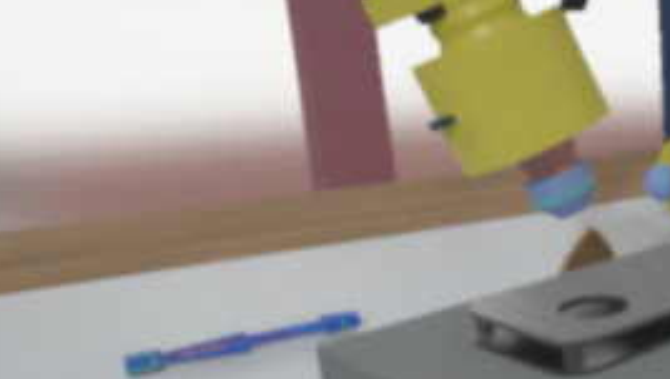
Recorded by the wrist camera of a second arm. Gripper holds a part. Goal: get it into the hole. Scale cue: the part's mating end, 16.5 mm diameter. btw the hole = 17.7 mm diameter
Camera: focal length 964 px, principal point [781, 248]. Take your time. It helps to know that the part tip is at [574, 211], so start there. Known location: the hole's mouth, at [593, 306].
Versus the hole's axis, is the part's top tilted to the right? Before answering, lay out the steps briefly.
Lower end at [574, 211]
50 mm back along its center line: [481, 26]
If it were straight, that would be at [558, 10]
The difference has a component of 78.0 px to the left
At about 4.29 px/mm, that's 78.0 / 4.29 = 18.2 mm
Its top leans asin(18.2 / 50) = 21° that way, so its lower end points to the right
Final answer: no

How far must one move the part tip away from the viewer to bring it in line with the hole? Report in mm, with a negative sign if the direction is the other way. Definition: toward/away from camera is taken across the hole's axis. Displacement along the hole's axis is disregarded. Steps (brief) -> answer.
Lower end at [574, 211], hole at [593, 306]
Gap along the axis ≈ 29.3 mm
Pushed straight in, it lands at [582, 319]
Its miss has a component of 12.0 px toward the viewer
Scale that way ≈ 1.2 px/mm
Offset = 12.0 / 1.2 = 10.0 mm
Final answer: +10.0

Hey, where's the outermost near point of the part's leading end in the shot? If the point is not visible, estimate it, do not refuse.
[574, 215]

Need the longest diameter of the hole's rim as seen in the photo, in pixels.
66

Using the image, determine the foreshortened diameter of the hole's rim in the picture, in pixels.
20

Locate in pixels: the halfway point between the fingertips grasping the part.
[483, 12]

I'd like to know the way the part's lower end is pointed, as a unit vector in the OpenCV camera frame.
[0.37, 0.87, 0.32]

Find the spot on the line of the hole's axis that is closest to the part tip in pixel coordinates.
[585, 202]

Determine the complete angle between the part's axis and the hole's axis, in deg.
21
